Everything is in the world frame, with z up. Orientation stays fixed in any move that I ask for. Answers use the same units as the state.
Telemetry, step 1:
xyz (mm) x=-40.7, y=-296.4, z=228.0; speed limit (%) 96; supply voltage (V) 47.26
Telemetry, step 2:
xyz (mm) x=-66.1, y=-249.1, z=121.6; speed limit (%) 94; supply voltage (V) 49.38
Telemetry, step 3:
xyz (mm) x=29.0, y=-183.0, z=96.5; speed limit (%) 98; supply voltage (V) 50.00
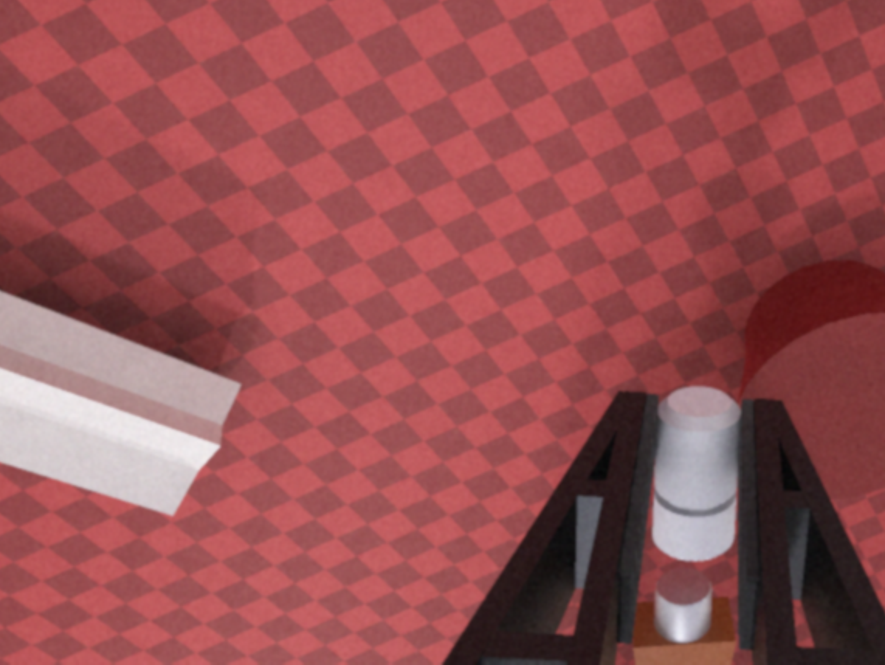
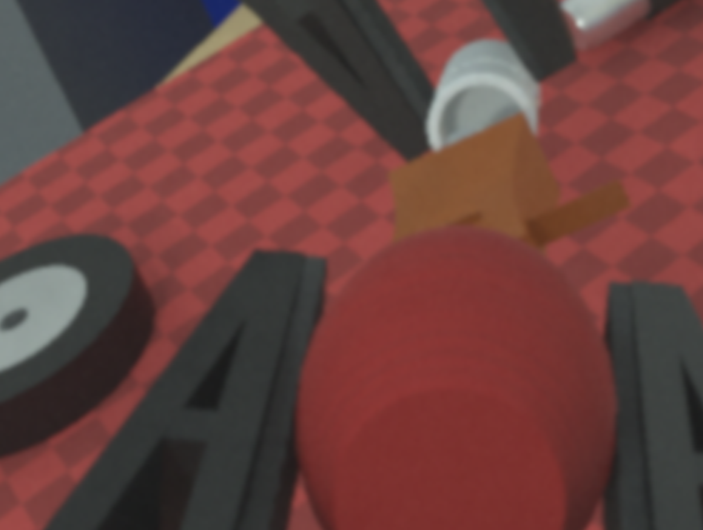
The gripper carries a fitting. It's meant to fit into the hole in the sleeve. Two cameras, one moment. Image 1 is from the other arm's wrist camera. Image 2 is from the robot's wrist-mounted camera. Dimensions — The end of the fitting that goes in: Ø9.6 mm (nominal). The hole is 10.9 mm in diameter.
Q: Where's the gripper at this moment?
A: x=29.0, y=-183.0, z=96.5
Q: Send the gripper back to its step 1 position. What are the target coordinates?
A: x=-40.7, y=-296.4, z=228.0
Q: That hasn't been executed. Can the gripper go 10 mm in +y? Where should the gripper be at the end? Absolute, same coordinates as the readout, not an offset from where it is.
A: x=29.0, y=-173.0, z=96.5
